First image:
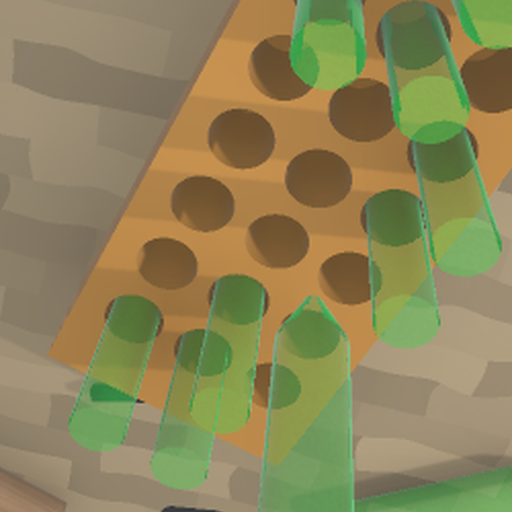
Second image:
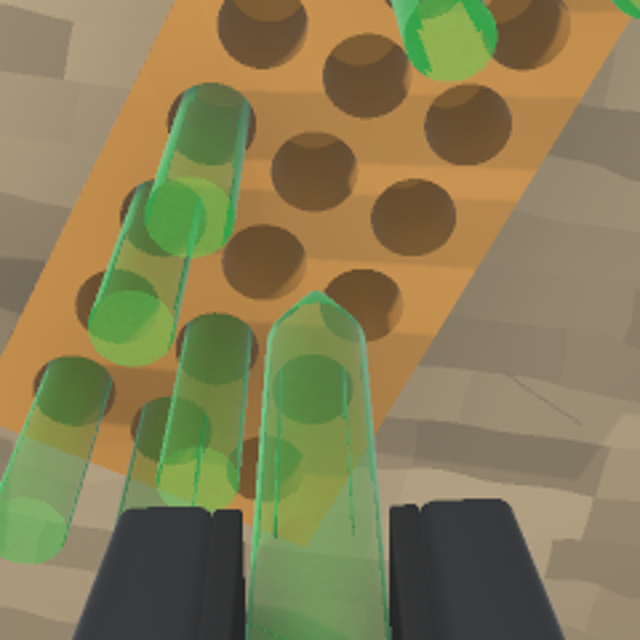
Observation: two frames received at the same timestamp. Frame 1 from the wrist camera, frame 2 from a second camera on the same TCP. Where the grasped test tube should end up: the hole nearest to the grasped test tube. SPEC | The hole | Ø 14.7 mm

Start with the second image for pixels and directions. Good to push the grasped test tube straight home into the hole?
Yes. It's lined up and straight, so guide it straight in.
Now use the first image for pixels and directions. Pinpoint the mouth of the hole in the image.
(318, 179)
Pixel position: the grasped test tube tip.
(313, 302)
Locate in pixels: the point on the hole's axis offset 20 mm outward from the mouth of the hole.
(316, 230)
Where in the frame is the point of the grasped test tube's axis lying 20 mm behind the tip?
(310, 388)
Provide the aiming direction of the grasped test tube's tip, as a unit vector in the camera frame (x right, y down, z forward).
[0.12, -0.40, 0.91]
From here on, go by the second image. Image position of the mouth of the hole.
(314, 172)
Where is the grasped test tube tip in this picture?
(316, 300)
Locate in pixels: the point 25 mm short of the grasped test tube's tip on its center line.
(316, 419)
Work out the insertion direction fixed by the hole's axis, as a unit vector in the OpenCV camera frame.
[-0.03, -0.30, 0.95]
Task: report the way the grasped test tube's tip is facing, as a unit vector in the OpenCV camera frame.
[-0.03, -0.30, 0.95]
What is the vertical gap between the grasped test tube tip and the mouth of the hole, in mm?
41.8
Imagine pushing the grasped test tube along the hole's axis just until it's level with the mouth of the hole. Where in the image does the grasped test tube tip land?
(314, 171)
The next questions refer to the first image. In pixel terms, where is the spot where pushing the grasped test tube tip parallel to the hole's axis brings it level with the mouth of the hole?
(318, 179)
